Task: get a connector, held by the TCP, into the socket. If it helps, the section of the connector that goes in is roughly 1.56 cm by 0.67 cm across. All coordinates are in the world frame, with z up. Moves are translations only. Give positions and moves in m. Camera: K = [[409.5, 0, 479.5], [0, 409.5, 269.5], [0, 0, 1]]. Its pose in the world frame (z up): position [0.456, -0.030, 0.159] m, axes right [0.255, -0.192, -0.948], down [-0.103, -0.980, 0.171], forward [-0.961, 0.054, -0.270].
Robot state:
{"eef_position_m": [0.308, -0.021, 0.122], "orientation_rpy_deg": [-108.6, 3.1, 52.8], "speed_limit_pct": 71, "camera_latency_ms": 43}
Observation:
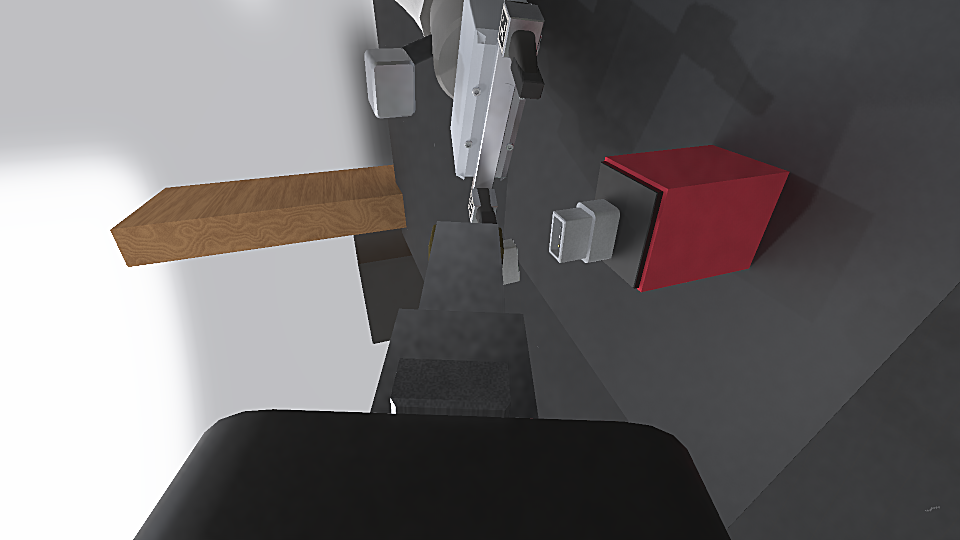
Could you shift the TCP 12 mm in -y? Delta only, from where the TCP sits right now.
[0.000, -0.012, 0.000]
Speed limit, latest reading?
71%
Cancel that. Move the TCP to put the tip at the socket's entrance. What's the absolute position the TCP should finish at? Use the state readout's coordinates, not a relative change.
[0.301, -0.014, 0.100]
